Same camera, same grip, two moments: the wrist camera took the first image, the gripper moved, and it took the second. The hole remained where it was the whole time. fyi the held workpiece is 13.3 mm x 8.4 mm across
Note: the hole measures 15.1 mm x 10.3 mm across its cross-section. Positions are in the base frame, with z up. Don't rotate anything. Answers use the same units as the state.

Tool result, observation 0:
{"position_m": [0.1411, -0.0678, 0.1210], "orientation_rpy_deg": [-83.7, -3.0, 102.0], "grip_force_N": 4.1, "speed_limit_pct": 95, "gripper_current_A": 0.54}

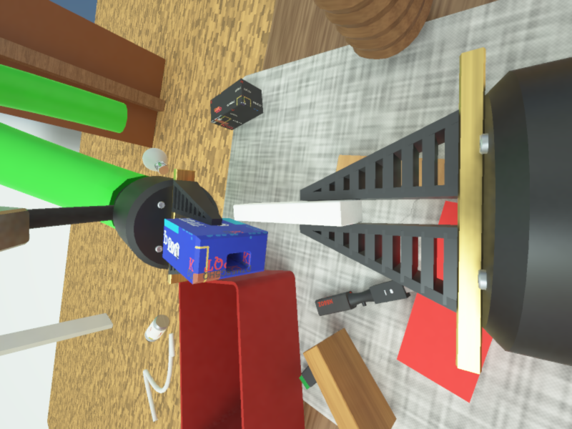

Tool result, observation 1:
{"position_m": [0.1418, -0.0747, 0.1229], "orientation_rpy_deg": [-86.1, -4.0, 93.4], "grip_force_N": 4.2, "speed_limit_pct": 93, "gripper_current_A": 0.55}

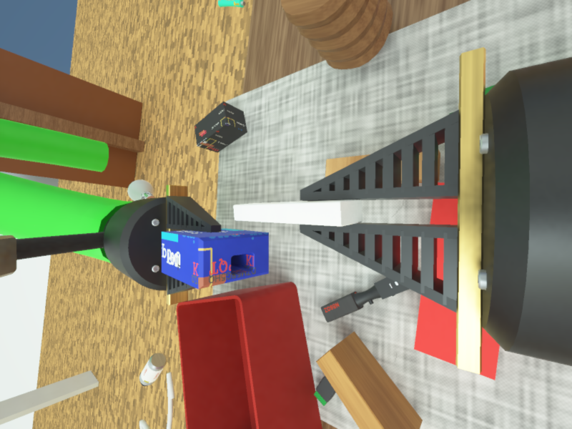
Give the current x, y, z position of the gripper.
[0.1418, -0.0747, 0.1229]

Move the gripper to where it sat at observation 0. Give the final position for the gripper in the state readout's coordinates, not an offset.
[0.1411, -0.0678, 0.1210]
